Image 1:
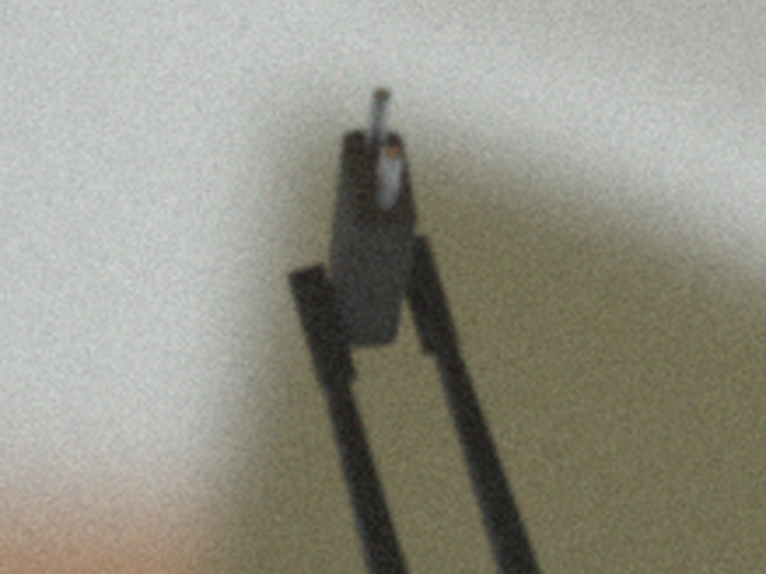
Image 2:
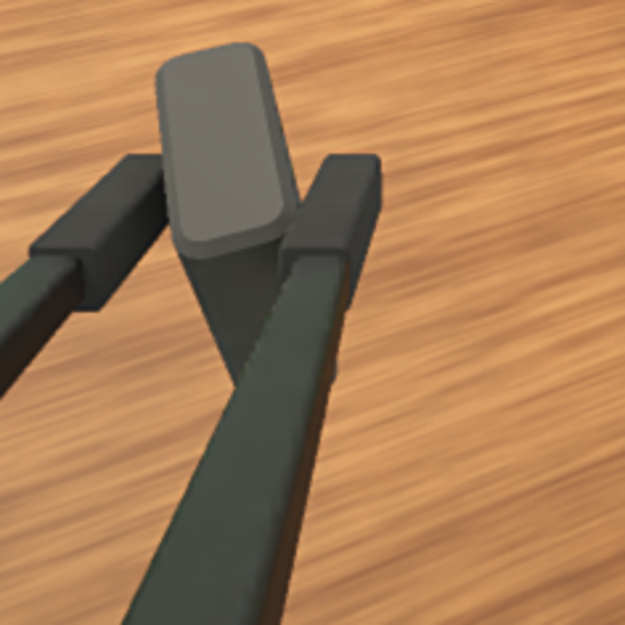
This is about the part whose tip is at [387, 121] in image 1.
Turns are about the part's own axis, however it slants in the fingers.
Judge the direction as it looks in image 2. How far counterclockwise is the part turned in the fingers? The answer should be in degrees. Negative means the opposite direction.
18
